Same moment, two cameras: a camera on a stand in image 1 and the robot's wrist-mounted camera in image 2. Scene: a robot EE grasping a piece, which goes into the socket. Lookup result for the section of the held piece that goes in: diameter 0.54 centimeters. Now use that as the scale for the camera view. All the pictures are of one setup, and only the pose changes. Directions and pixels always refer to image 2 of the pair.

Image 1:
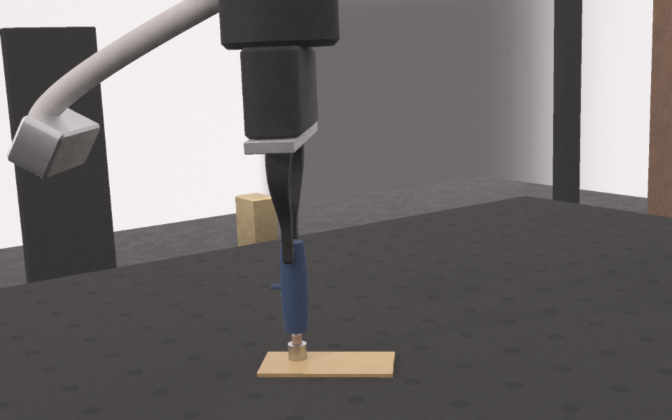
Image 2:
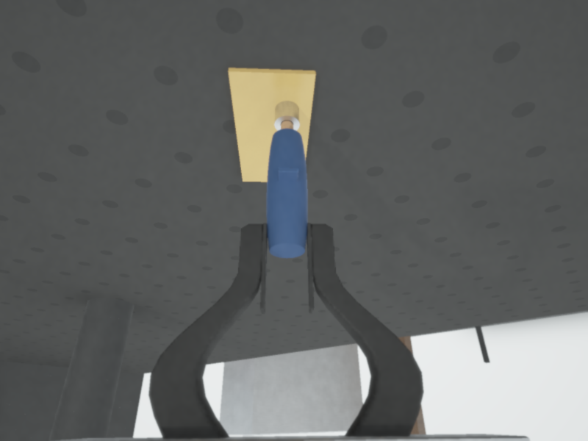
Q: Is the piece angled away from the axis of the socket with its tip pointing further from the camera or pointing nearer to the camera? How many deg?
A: 0°
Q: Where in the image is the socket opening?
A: (287, 124)
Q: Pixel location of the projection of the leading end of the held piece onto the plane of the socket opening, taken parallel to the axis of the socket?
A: (287, 124)

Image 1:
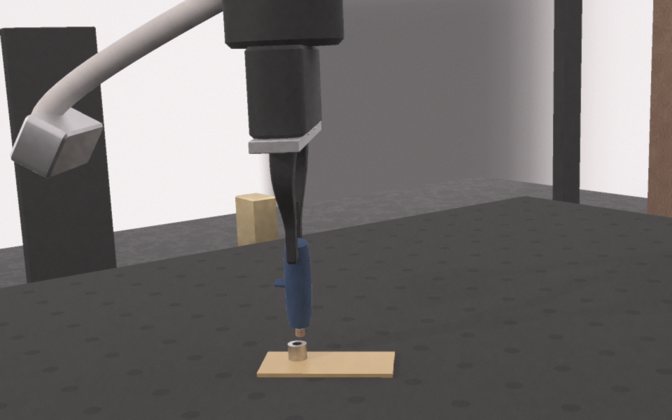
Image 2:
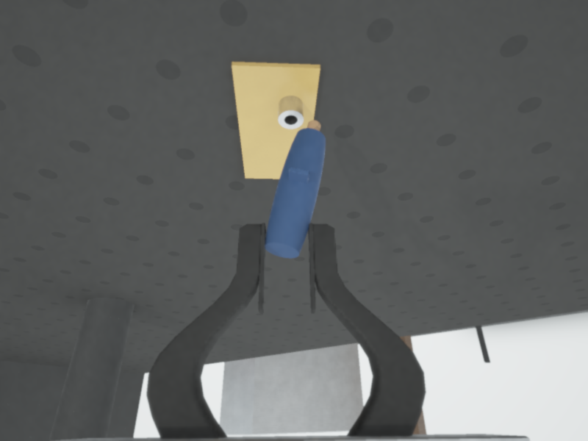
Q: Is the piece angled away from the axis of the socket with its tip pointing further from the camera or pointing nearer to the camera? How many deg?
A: Nearer, 1°
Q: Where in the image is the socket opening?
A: (290, 120)
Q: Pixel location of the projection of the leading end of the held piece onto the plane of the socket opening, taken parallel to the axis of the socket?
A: (314, 121)

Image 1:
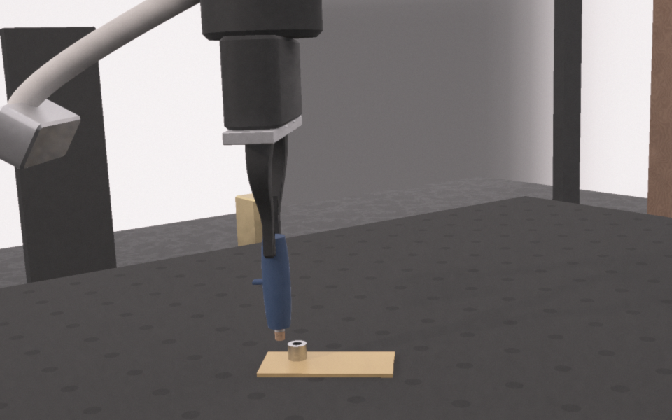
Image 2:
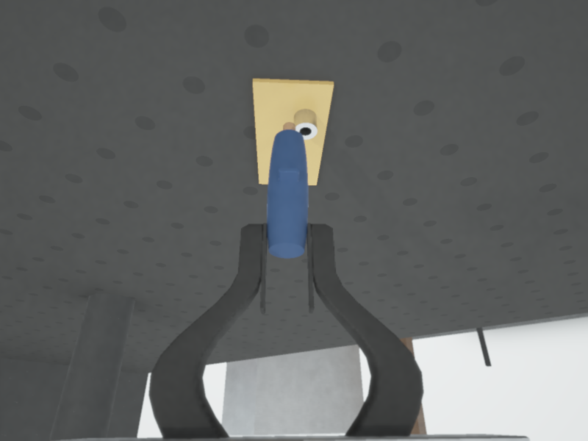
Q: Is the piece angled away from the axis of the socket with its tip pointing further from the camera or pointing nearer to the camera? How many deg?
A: Further, 1°
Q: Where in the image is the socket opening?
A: (305, 131)
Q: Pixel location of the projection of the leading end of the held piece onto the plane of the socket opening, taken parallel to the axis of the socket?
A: (289, 117)

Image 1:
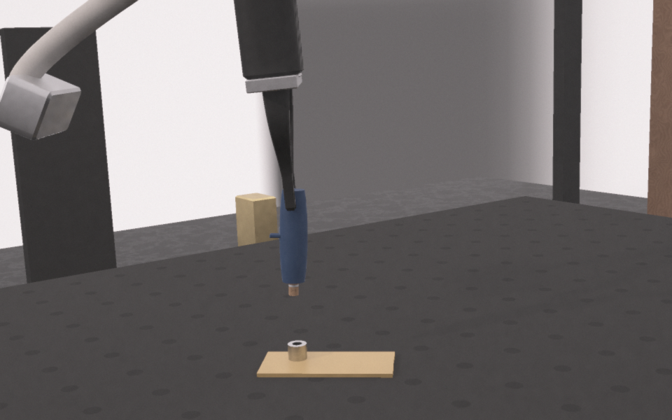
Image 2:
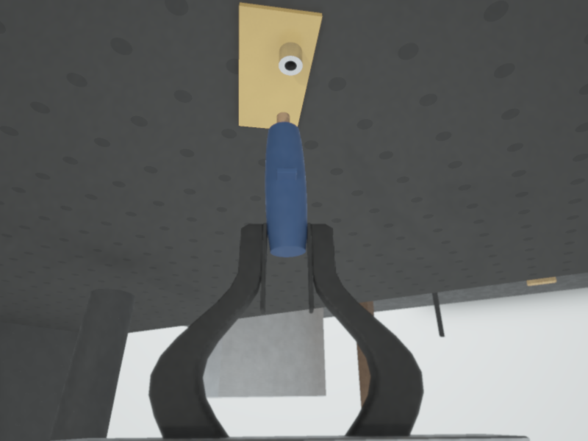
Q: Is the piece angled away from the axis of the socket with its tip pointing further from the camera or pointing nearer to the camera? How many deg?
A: Nearer, 3°
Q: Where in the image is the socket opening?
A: (290, 65)
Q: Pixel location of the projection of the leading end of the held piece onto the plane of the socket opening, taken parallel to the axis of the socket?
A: (283, 64)

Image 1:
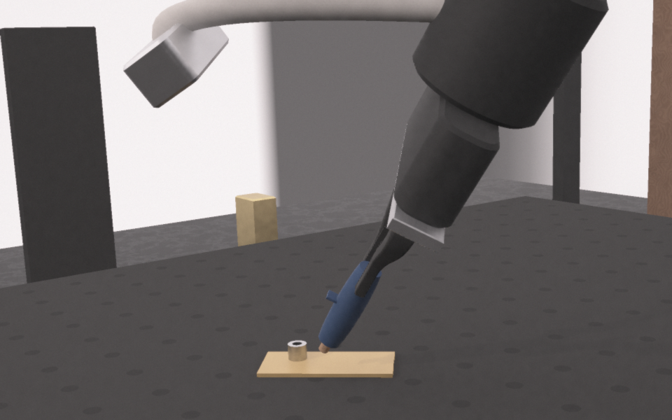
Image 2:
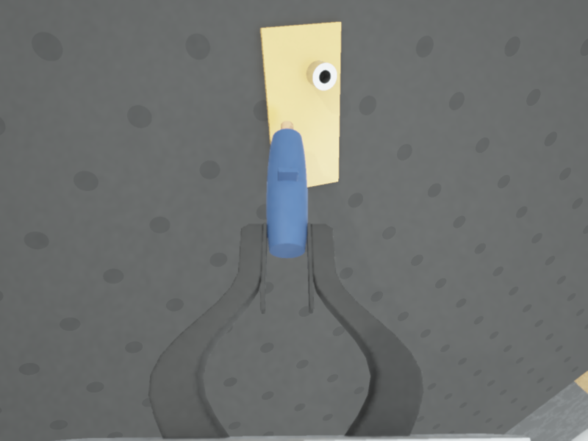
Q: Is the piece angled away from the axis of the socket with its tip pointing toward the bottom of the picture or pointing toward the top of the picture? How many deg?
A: Up, 30°
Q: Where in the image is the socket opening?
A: (324, 76)
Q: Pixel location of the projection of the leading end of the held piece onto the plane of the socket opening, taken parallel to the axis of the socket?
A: (285, 123)
